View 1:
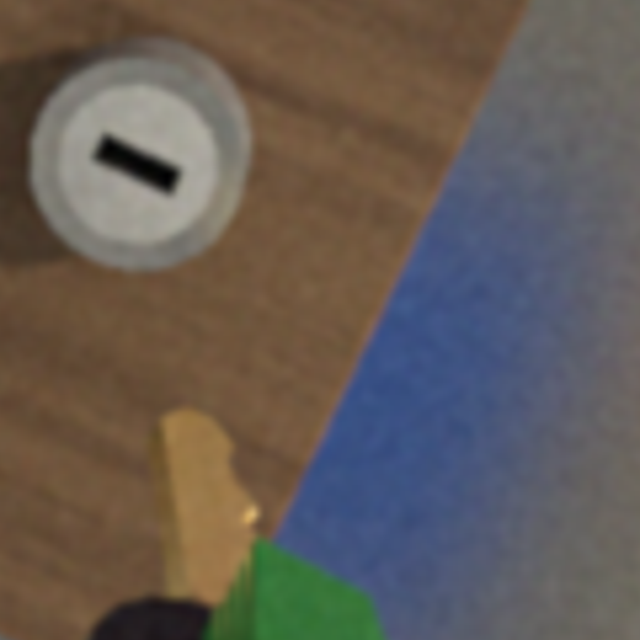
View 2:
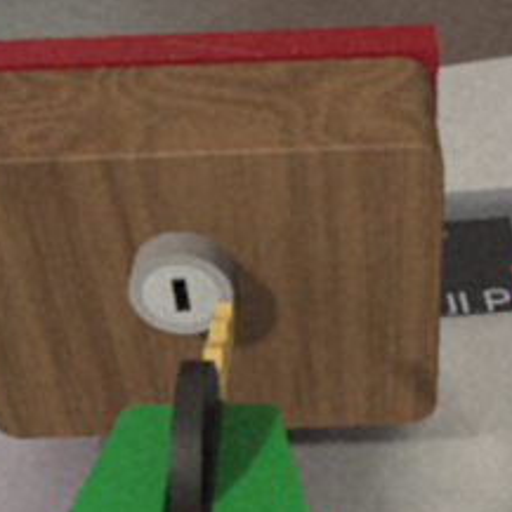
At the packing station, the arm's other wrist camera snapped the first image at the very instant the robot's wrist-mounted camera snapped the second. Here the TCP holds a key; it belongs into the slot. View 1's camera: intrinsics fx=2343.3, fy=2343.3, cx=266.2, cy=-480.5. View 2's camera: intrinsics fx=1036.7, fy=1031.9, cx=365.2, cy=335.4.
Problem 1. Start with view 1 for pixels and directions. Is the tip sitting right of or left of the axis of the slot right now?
Right
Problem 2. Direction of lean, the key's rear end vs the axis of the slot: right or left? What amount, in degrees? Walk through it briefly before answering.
Tip at [193, 426]
20 mm back along its center line: [222, 584]
If it were straight, that would be at [166, 561]
The difference has a component of 59.9 px right
At about 15.19 px/mm, that's 59.9 / 15.19 = 3.9 mm
Its rear end leans asin(3.9 / 20) = 11° that way, so its tip points left
Answer: Right, 11°
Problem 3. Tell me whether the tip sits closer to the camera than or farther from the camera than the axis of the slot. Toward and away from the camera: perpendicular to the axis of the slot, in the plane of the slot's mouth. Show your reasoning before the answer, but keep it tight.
View 1: tip at [193, 426], slot at [137, 164]
View 2: tip at [226, 307], slot at [181, 295]
Let g be the gap along the axis, d the offset away from view 1's camera, and s the offset to the right in view 1
s ≈ 9.5 mm
In view 1 it looks 16.4 mm out along the axis: 0.34 g + 0.94 d - 0.07 s = 16.4
In view 2 it looks 0.8 mm out along the axis: 0.65 g - 0.32 d - 0.69 s = 0.8
Solving: g = 17.2 mm, d = 11.9 mm
Answer: Farther
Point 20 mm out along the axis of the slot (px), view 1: [106, 255]
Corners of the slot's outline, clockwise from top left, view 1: [103, 130], [185, 169], [171, 198], [89, 159]
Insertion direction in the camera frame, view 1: [0.06, -0.06, 1.00]
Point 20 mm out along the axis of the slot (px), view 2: [168, 376]
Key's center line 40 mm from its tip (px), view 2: [196, 471]
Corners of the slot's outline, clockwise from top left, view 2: [170, 278], [185, 278], [191, 311], [176, 311]
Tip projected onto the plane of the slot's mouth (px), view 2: [233, 239]
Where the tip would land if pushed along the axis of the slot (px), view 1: [212, 333]
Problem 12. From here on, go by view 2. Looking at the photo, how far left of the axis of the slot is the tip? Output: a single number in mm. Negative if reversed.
-7.3
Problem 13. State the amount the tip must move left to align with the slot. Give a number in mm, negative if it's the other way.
7.3
